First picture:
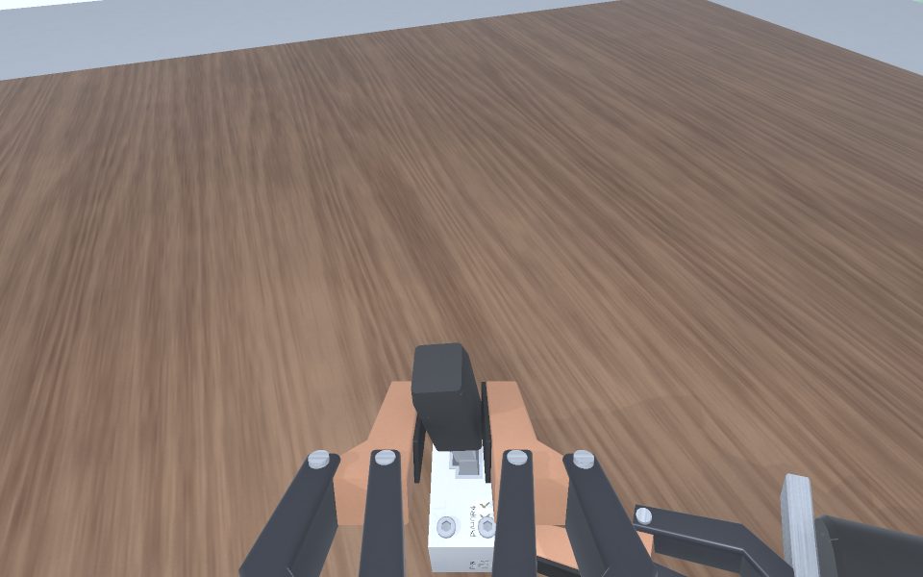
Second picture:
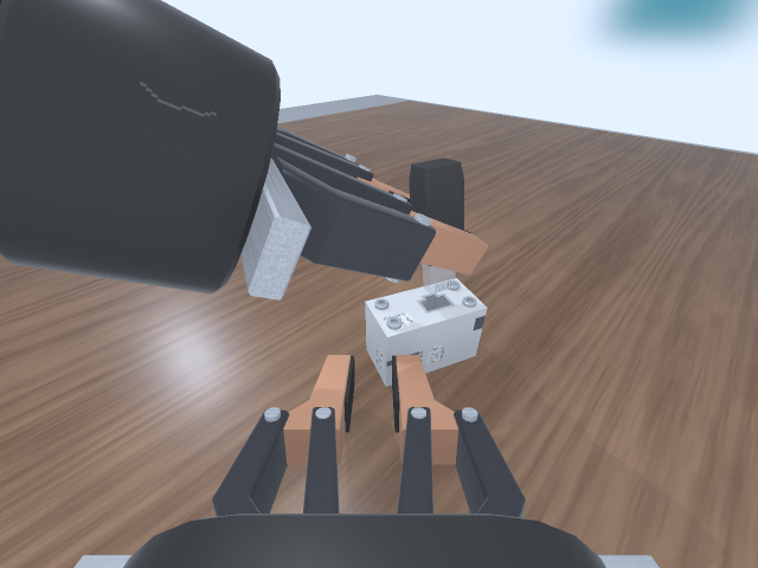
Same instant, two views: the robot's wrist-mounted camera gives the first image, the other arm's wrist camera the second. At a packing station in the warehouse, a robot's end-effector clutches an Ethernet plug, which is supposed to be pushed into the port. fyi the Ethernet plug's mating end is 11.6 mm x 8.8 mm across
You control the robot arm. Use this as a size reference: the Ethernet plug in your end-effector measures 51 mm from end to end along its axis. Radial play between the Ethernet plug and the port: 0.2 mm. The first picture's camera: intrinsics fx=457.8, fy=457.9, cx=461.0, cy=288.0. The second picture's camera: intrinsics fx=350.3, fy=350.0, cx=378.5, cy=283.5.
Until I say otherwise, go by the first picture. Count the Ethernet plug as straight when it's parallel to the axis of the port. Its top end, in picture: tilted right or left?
left

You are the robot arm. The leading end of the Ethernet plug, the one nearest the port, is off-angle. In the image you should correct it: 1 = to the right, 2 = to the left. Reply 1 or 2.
2

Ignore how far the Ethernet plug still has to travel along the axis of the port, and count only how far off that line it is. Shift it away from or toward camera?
Toward

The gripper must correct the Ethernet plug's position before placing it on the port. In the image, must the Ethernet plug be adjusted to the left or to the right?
To the right

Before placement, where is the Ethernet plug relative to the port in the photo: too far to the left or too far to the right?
It's too far to the left.

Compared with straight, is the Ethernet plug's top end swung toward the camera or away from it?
The top end is swung toward the camera.

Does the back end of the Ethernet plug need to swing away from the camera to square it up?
Yes
